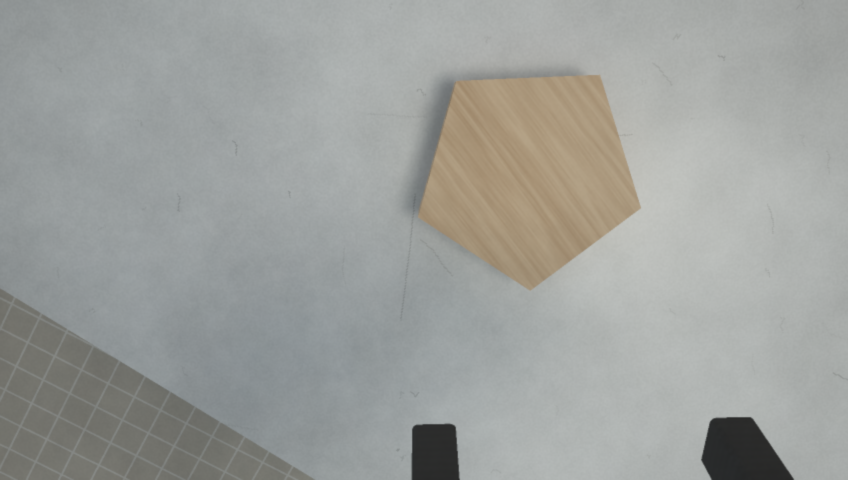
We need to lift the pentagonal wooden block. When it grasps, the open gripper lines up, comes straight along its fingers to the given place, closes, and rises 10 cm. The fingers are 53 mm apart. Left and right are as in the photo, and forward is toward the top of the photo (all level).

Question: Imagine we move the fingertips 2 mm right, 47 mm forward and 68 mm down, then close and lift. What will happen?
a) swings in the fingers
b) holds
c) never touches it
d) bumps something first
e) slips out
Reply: d

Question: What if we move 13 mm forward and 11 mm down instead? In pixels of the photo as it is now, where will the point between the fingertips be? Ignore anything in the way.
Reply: [571, 366]

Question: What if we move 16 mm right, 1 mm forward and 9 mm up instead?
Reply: [669, 458]
